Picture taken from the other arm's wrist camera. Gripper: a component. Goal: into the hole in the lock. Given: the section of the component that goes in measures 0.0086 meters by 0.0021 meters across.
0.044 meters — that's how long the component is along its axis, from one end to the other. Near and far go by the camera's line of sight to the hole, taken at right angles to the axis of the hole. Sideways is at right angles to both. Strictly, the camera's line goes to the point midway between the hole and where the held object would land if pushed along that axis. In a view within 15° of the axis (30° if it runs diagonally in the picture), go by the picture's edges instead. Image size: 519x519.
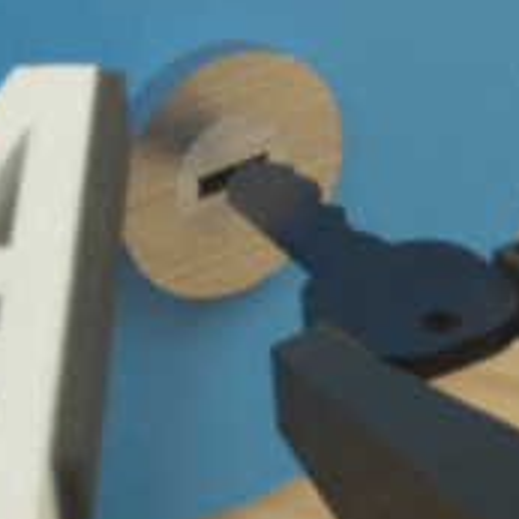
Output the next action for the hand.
Swing the component's tail end 4 deg up in the image and 4 deg farther from the camera, pivoting on its tip. Move the component 1.3 mm down in the image and 1.3 mm farther from the camera. Then guide it straight in.
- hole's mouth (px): (233, 175)
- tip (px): (248, 172)
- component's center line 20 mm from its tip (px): (339, 248)
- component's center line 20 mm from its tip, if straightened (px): (353, 244)
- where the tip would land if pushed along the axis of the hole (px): (232, 161)
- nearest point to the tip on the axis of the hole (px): (249, 186)
